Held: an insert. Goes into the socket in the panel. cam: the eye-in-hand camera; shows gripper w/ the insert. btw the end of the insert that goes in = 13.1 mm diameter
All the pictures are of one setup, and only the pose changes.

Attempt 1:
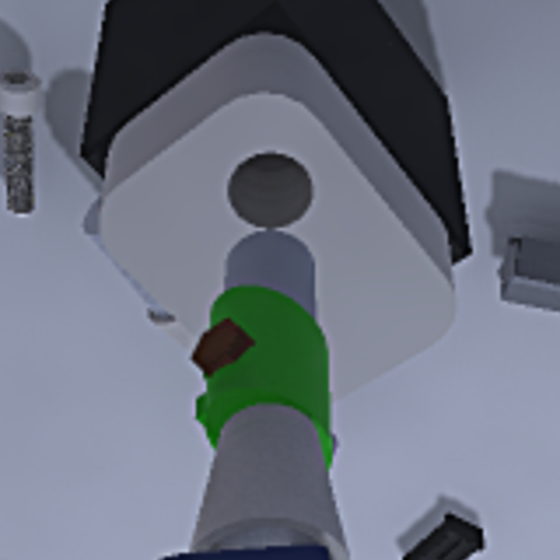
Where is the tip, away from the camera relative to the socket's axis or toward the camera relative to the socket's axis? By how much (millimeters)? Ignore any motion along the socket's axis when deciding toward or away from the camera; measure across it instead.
0.0 mm
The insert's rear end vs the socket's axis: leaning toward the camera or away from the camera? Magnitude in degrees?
0°

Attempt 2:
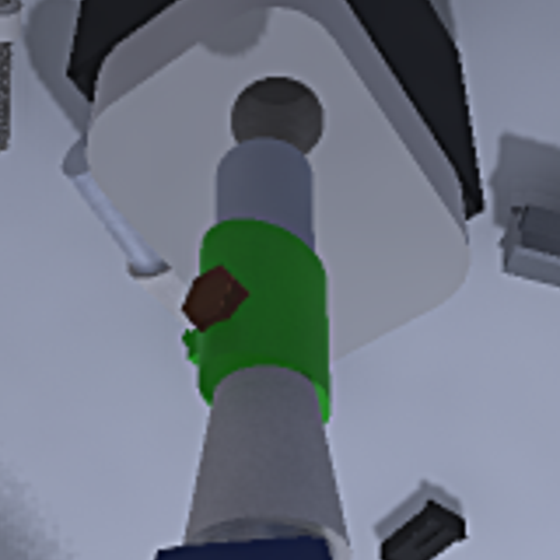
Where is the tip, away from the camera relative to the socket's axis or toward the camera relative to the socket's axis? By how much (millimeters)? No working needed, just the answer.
0.1 mm away
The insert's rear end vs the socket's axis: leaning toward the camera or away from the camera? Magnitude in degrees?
13° away

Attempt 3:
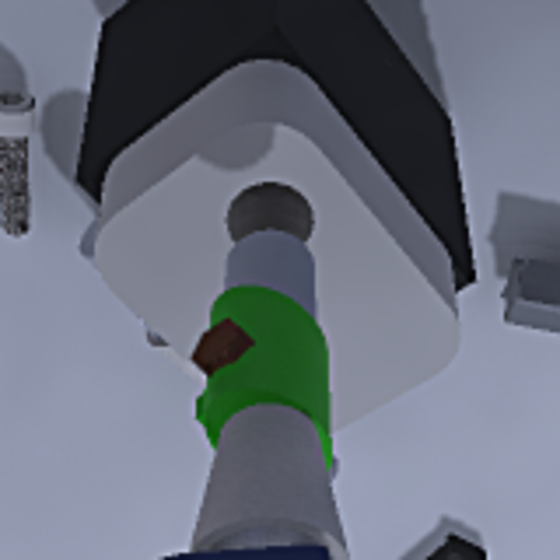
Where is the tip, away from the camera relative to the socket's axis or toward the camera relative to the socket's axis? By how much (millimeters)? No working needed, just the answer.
0.0 mm
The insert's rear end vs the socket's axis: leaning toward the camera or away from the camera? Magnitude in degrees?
0°

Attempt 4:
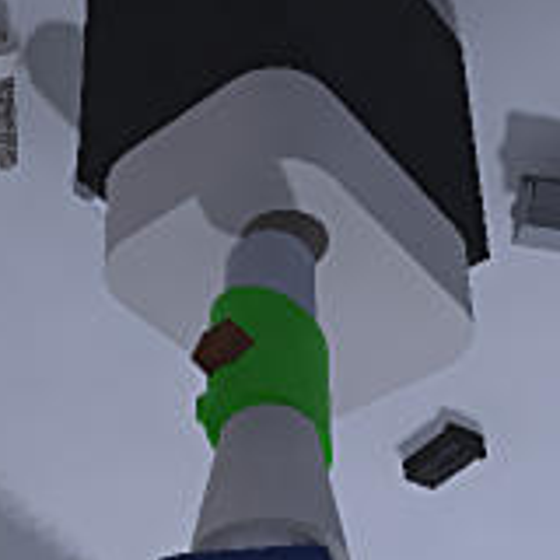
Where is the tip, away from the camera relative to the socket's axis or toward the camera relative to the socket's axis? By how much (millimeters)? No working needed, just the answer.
0.1 mm away
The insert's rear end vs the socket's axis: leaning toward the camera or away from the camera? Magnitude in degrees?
12° toward

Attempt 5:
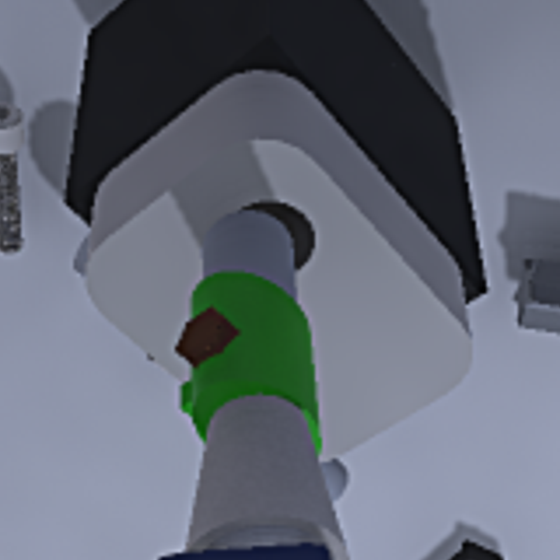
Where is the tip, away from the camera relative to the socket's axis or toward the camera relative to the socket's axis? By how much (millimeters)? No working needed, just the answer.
0.6 mm away
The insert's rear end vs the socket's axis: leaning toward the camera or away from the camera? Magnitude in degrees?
2° away

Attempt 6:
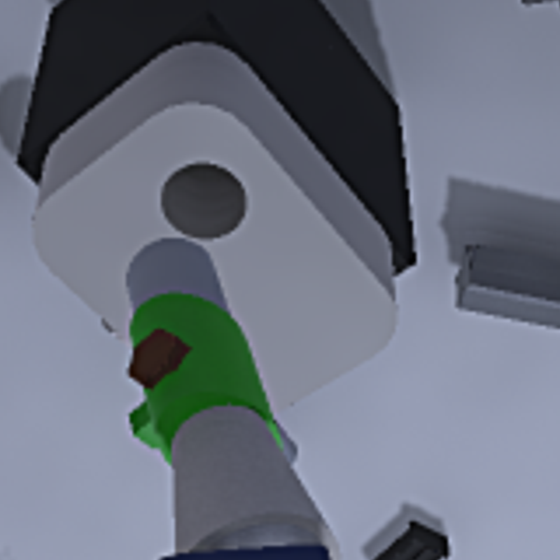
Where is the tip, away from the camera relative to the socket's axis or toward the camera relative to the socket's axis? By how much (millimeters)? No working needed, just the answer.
1.1 mm away
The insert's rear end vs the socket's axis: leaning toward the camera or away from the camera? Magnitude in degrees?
2° toward

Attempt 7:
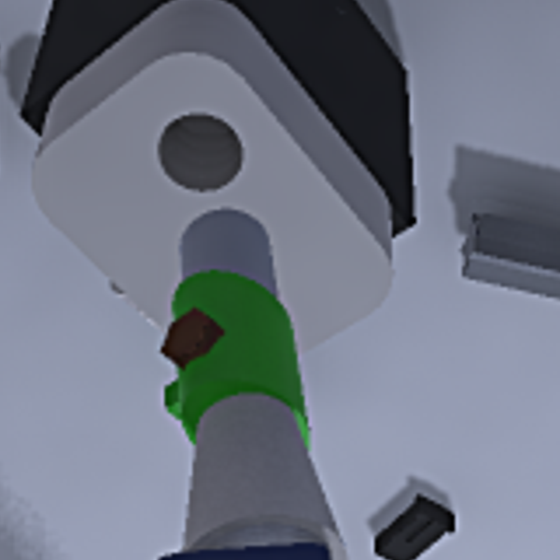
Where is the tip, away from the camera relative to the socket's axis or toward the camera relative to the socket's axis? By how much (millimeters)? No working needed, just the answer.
0.9 mm toward
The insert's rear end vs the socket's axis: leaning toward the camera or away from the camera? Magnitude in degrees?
2° away

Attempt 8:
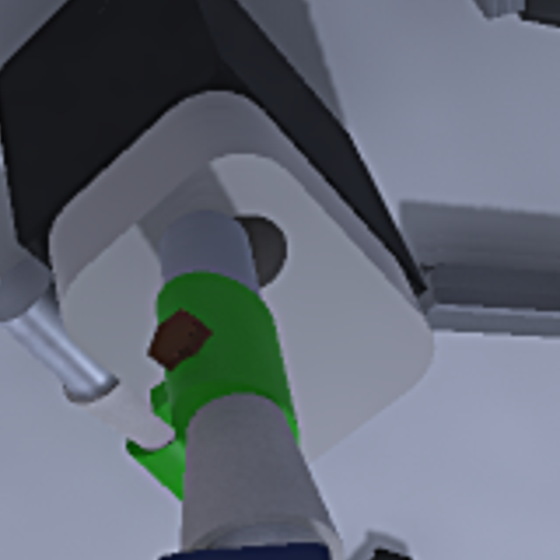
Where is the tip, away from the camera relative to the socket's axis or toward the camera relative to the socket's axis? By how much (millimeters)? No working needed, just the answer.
4.2 mm toward
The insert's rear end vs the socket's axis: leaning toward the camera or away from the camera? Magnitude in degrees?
3° away
